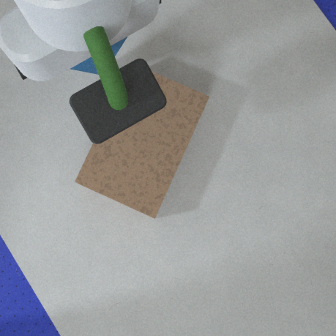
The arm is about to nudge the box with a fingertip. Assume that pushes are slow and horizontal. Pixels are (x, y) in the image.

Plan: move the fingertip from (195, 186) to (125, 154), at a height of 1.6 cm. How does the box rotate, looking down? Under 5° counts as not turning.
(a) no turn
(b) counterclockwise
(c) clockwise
c
